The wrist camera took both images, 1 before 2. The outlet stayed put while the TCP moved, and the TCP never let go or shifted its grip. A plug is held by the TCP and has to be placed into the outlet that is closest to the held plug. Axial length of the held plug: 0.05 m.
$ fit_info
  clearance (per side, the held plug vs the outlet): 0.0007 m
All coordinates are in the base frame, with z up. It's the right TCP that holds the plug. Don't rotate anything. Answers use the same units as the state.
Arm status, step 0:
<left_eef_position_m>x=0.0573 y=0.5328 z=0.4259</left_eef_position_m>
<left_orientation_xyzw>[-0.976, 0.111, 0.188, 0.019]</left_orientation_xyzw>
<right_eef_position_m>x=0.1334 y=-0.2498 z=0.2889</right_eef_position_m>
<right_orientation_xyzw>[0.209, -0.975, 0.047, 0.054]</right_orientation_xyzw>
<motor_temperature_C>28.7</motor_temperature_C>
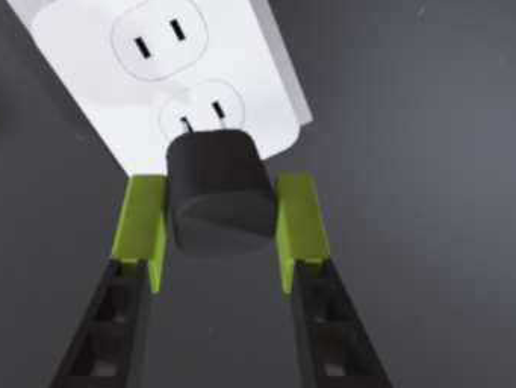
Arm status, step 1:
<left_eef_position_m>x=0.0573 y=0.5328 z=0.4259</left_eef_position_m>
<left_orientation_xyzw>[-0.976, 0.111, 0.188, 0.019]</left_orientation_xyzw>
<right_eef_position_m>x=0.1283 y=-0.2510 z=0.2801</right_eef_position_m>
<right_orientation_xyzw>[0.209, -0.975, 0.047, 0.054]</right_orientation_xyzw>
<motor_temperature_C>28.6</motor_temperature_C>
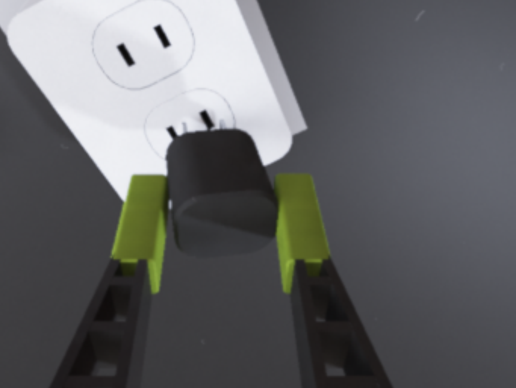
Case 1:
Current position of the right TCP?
x=0.1283 y=-0.2510 z=0.2801
